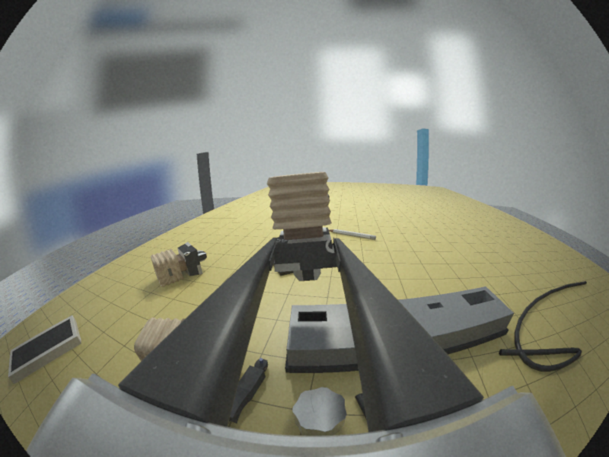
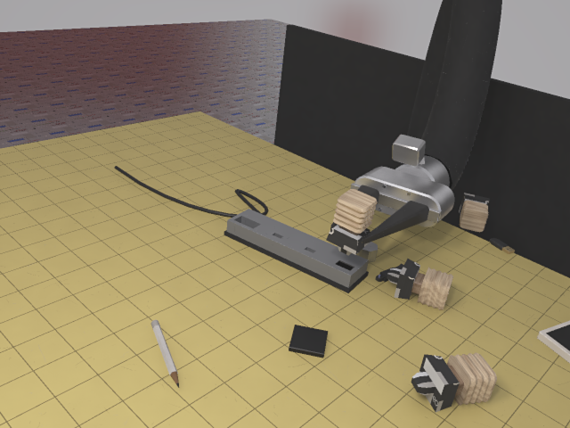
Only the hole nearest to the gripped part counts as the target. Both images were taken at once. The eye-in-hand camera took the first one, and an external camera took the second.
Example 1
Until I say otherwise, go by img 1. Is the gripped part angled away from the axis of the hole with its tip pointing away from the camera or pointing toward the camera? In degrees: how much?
toward, 3 degrees

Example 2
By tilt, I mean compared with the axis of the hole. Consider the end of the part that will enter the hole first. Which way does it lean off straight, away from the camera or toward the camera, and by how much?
Toward the camera, 3°

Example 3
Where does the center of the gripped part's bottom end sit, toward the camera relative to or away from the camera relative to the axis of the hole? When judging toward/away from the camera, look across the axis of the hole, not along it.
away

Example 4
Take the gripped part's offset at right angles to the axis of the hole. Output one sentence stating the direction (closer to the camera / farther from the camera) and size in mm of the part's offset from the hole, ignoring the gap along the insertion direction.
The part is 11.7 mm farther from the camera.

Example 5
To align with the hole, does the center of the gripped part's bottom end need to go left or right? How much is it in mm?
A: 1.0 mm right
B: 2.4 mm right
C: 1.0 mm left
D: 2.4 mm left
B

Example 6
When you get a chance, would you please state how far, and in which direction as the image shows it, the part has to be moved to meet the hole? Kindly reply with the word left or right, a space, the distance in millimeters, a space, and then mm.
right 2.4 mm
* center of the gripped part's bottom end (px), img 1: x=308, y=278
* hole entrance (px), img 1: x=312, y=316
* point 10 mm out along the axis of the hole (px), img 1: x=312, y=305
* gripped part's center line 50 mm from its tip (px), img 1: x=301, y=208
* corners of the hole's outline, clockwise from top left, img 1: x=299, y=312, x=325, y=311, x=326, y=320, x=298, y=321
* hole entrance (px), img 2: x=344, y=265
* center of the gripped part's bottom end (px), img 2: x=345, y=252
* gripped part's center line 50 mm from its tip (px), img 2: x=353, y=215
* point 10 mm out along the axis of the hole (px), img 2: x=346, y=258
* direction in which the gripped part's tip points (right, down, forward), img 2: [-0.13, 0.84, 0.53]
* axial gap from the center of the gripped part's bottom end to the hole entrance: 25.0 mm
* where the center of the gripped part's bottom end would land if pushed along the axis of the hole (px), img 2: x=341, y=270
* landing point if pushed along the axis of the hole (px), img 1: x=309, y=306

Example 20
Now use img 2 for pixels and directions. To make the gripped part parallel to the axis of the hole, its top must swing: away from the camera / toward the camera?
away
